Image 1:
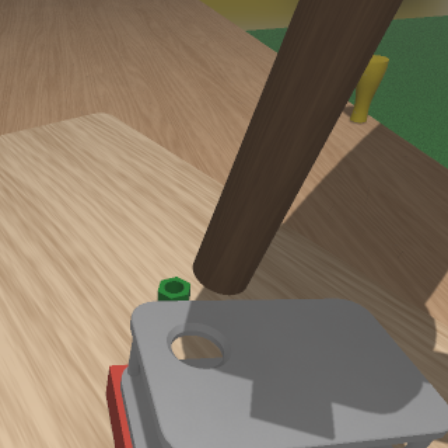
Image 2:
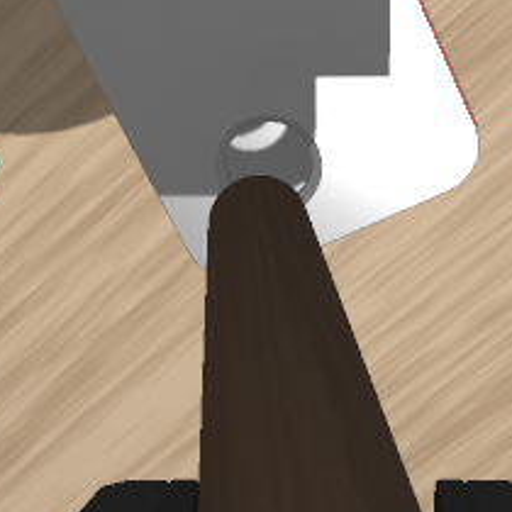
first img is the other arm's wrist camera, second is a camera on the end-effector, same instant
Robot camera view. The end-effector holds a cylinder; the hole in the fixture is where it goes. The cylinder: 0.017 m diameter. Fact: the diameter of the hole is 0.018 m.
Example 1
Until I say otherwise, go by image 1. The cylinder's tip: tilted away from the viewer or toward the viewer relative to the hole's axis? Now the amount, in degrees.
7° away

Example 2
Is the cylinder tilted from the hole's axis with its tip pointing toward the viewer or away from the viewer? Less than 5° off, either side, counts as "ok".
Away

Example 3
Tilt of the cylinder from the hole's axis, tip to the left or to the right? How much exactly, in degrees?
7° left

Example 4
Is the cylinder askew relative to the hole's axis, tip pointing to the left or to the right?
Left
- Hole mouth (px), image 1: [199, 344]
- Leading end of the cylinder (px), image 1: [220, 273]
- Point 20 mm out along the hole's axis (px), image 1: [213, 297]
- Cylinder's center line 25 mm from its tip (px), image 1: [253, 202]
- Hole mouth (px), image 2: [268, 167]
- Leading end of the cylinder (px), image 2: [258, 224]
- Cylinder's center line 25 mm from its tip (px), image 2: [267, 277]
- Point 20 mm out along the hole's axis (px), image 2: [262, 204]
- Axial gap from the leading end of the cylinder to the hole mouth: 28.6 mm
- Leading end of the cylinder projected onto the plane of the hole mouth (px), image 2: [268, 167]
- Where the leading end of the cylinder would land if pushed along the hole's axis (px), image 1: [199, 344]
